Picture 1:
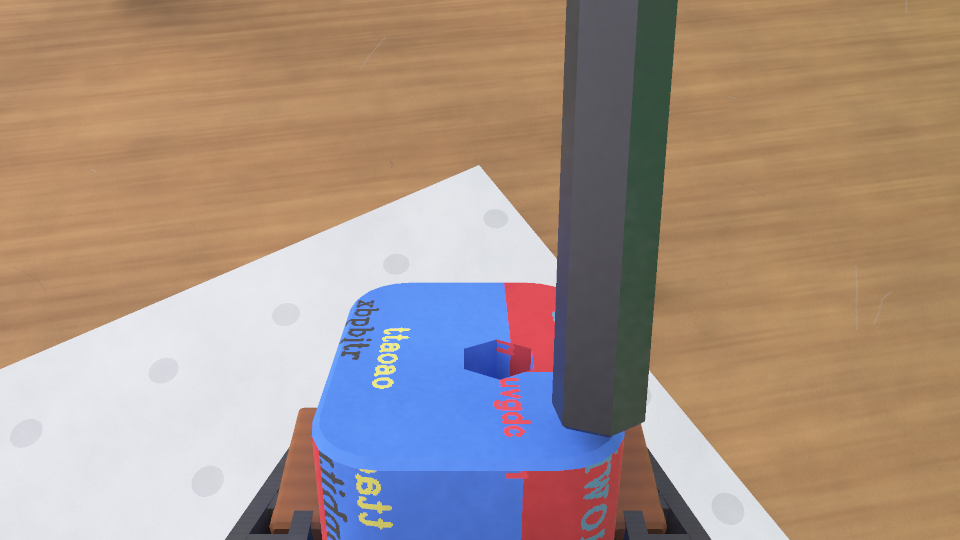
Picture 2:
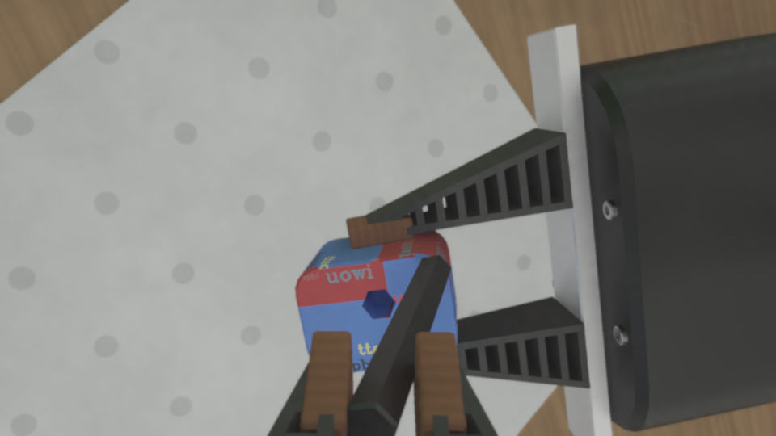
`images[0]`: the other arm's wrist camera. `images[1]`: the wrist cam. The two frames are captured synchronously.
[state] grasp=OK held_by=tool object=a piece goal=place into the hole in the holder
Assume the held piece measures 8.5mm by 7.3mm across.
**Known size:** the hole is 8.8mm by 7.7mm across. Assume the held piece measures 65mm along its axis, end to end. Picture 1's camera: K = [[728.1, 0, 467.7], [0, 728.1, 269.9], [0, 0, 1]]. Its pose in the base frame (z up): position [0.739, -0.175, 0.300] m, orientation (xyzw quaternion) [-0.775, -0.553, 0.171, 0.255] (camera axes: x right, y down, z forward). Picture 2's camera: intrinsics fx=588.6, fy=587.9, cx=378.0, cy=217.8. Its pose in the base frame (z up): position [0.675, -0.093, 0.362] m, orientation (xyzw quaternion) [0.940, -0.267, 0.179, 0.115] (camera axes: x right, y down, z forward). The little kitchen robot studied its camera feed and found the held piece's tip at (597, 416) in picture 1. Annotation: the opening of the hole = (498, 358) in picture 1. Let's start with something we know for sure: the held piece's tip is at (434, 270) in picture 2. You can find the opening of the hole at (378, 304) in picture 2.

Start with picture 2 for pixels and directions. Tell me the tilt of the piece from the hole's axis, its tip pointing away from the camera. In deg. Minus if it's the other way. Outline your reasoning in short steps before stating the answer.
Tip at (434, 270)
50 mm back along its center line: (391, 374)
If it were straight, that would be at (425, 372)
The difference has a component of 11.1 px away from the camera
At about 5.65 px/mm, that's 11.1 / 5.65 = 2.0 mm
Its rear end leans asin(2.0 / 50) = 2° that way, so its tip points towards the camera
Answer: -2

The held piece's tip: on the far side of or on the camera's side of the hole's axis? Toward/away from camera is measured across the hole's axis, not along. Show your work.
Picture 2: tip at (434, 270), hole at (378, 304)
Picture 1: tip at (597, 416), hole at (498, 358)
Let g be the gap along the axis, d the offset away from picture 2's camera, and s the offset to the right in picture 2
s ≈ 11.6 mm
In picture 2 it looks -11.8 mm out along the axis: 0.39 g + 0.91 d - 0.09 s = -11.8
In picture 1 it looks -5.0 mm out along the axis: 0.86 g + 0.15 d - 0.48 s = -5.0
Solving: g = 2.9 mm, d = -13.1 mm
Answer: camera's side

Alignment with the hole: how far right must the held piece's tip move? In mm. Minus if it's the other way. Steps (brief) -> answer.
Tip at (434, 270), hole at (378, 304)
Gap along the axis ≈ 3.0 mm
Pushed straight in, it lands at (434, 266)
Its miss has a component of 46.9 px right
Scale that way ≈ 4.03 px/mm
Offset = 46.9 / 4.03 = 11.6 mm
Answer: -11.6

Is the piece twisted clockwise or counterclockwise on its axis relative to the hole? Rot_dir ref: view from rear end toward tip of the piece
counterclockwise
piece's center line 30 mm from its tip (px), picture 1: (616, 69)
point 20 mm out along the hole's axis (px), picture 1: (501, 184)
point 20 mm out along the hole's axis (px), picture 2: (368, 338)
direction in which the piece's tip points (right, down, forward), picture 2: [0.23, -0.25, 0.94]
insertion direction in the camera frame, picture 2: [0.12, -0.24, 0.96]
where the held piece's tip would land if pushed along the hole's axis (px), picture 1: (594, 444)
